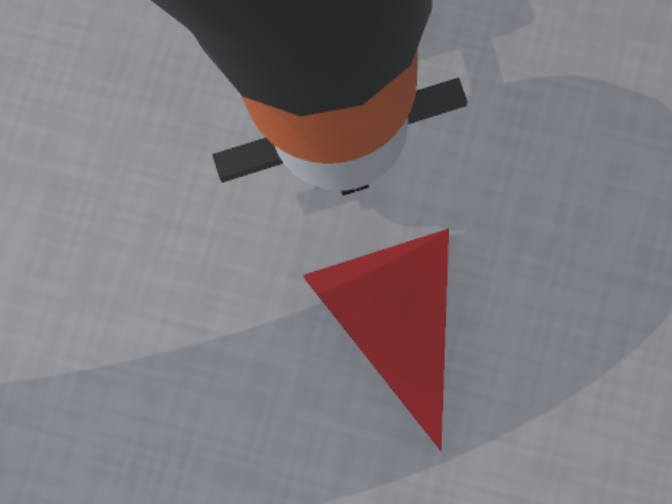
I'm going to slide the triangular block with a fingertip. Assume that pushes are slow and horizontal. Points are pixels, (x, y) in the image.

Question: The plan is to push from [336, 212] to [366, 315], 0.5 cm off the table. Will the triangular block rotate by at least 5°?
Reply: Yes.
